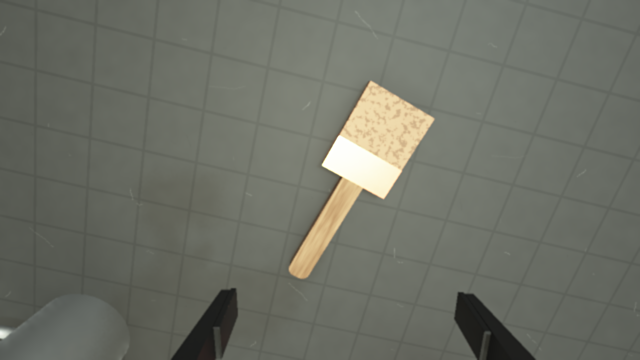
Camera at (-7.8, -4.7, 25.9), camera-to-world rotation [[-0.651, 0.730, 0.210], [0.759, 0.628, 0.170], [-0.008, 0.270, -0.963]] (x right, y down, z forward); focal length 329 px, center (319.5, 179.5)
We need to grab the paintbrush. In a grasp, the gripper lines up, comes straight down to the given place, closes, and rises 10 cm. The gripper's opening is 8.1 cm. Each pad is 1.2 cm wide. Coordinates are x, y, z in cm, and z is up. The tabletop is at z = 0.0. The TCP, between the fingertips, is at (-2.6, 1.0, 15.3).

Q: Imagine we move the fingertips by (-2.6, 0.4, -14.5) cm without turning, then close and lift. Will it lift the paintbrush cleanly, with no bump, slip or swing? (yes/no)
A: yes

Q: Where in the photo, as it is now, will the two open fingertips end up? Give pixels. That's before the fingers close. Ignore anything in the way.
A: (307, 166) and (411, 168)

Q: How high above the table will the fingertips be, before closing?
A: 0.8 cm

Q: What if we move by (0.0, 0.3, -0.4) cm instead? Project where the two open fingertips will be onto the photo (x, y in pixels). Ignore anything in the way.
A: (247, 299) and (457, 302)

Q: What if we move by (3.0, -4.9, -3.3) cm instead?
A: (131, 238) and (306, 241)

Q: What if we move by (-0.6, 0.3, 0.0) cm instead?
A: (253, 294) and (473, 297)

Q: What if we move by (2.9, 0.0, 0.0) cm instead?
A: (192, 350) and (400, 353)

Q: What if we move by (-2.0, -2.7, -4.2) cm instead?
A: (239, 185) and (412, 187)

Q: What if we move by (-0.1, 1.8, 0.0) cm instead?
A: (276, 325) and (489, 329)
